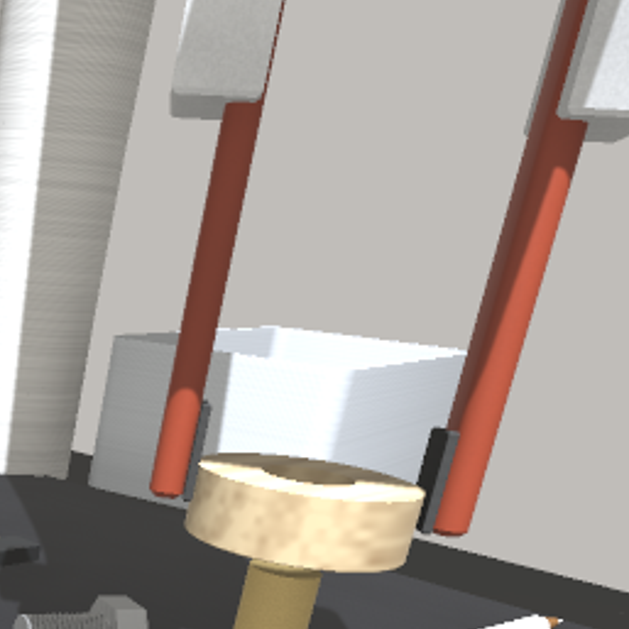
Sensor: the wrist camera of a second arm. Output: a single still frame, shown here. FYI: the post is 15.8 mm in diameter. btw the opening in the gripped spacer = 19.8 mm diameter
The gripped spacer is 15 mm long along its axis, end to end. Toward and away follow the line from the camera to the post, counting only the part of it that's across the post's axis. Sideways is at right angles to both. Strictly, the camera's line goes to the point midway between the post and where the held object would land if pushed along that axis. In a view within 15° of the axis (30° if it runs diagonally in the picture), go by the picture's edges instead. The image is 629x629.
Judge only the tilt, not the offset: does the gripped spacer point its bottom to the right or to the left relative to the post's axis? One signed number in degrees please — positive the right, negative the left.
0
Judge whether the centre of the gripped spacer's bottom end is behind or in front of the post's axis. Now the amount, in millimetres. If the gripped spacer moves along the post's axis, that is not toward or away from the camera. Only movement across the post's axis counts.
Hard to tell from this view: somewhere between 8.0 mm in front and 2.0 mm behind. I'd look again from closer, or from another side.
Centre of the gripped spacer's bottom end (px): (291, 541)
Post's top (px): (285, 568)
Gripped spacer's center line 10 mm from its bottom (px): (302, 497)
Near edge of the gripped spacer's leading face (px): (284, 565)
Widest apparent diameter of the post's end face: 73 px
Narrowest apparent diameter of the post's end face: 17 px
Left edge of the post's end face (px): (249, 561)
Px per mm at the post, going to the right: 4.6
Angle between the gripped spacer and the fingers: 5°
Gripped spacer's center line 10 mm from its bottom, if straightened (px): (302, 497)
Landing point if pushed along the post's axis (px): (284, 569)
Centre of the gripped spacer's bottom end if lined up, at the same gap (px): (292, 540)
